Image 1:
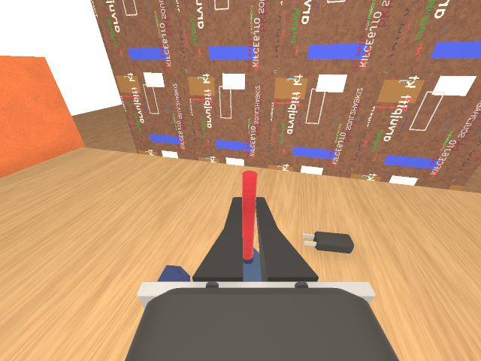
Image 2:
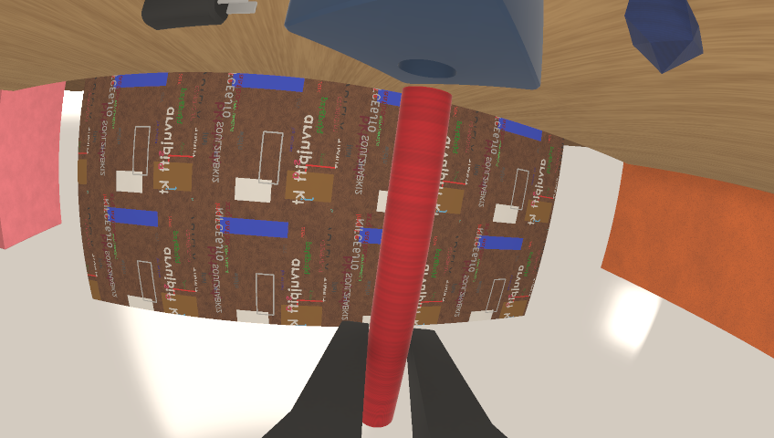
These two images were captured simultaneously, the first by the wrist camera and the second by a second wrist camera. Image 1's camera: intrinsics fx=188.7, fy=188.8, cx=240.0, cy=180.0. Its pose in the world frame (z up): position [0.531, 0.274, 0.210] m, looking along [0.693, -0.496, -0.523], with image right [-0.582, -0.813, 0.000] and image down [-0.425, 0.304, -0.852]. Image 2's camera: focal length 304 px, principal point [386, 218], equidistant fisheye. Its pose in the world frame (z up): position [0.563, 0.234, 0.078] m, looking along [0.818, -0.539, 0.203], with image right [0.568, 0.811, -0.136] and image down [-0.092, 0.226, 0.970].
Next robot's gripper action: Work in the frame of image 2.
It's lined up and straight, so slide it straight in.
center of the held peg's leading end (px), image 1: [247, 254]
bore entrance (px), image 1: [247, 258]
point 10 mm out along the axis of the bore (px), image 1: [248, 251]
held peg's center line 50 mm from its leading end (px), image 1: [248, 212]
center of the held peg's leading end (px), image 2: [427, 92]
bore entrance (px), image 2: [427, 69]
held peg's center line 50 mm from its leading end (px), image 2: [392, 318]
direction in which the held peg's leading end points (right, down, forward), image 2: [0.14, -0.97, -0.20]
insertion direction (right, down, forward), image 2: [0.14, -0.97, -0.20]
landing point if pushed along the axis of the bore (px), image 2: [430, 69]
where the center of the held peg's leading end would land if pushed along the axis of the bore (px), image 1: [247, 258]
